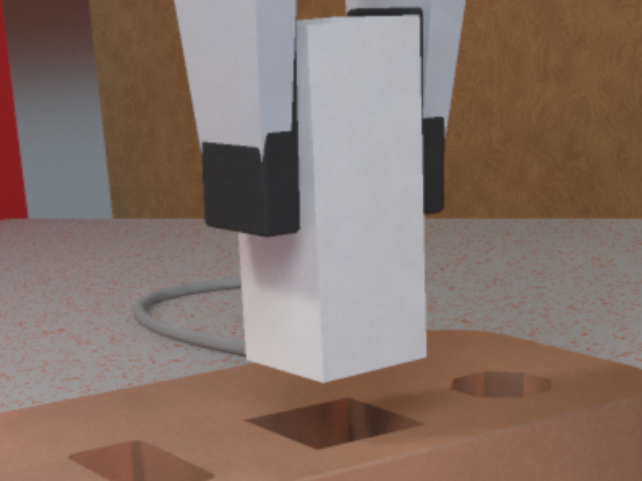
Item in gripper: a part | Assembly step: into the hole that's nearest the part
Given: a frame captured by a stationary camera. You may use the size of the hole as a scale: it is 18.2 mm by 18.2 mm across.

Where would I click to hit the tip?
[335, 358]
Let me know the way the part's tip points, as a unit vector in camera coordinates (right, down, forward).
[0.06, 0.94, 0.34]
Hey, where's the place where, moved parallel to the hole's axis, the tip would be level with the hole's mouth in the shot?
[337, 425]
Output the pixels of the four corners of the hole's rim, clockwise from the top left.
[243, 420], [348, 397], [427, 424], [317, 450]
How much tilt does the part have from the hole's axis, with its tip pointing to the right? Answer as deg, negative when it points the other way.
1.0
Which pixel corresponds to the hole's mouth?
[333, 422]
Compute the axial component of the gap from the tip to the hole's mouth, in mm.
9
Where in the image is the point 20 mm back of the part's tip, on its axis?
[329, 209]
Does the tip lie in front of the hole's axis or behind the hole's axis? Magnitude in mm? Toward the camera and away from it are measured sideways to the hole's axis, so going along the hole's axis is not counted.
2 mm in front
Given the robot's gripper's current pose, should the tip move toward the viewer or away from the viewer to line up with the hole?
Away
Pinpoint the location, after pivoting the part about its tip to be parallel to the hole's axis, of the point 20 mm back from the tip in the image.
[331, 208]
